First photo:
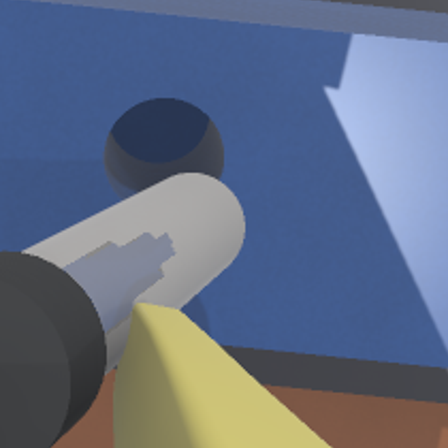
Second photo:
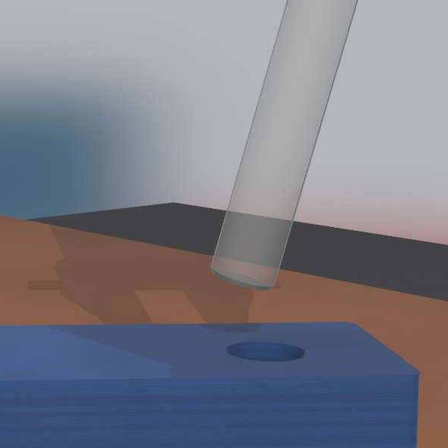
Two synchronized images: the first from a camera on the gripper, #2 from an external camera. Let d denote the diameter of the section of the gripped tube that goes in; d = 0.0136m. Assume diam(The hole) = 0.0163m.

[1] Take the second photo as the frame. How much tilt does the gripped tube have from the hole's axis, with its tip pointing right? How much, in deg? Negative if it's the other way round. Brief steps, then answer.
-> Tip at x=241, y=280
50 mm back along its center line: x=309, y=46
If it were straight, that would be at x=246, y=37
The difference has a component of 62.5 px right
At about 5.0 px/mm, that's 62.5 / 5.0 = 12.5 mm
Its rear end leans asin(12.5 / 50) = 14° that way, so its tip points left
=> -14
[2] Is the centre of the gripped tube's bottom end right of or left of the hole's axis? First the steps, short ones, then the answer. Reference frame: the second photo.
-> Tip at x=241, y=280, hole at x=265, y=351
Gap along the axis ≈ 13.6 mm
Pushed straight in, it lands at x=239, y=344
Its miss has a component of 26.2 px left
Scale that way ≈ 4.9 px/mm
Offset = 26.2 / 4.9 = 5.3 mm
=> Left
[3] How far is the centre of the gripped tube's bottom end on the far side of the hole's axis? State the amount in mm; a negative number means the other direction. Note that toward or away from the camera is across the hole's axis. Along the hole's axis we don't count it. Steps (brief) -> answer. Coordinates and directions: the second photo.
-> Tip at x=241, y=280, hole at x=265, y=351
Gap along the axis ≈ 13.6 mm
Pushed straight in, it lands at x=239, y=344
Its miss has a component of 5.5 px away from the camera
Scale that way ≈ 1.18 px/mm
Offset = 5.5 / 1.18 = 4.7 mm
=> 4.7
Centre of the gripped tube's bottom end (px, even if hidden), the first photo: x=193, y=225
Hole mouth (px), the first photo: x=164, y=157
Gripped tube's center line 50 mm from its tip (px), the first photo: x=94, y=292
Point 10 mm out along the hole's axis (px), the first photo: x=165, y=172
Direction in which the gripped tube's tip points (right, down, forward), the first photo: [0.27, -0.17, 0.95]
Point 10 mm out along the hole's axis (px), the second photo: x=266, y=303
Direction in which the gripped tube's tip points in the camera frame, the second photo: [-0.25, 0.96, 0.14]
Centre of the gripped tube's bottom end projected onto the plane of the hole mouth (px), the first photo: x=189, y=202
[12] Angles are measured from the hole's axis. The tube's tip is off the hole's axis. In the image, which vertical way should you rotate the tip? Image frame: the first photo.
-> Up
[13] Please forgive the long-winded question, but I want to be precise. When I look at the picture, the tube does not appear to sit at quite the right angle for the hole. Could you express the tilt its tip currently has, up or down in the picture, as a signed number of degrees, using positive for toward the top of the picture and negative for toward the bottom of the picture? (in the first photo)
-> -5°
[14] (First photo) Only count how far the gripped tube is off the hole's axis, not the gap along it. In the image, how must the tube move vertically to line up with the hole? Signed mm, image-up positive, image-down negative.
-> +6.1 mm
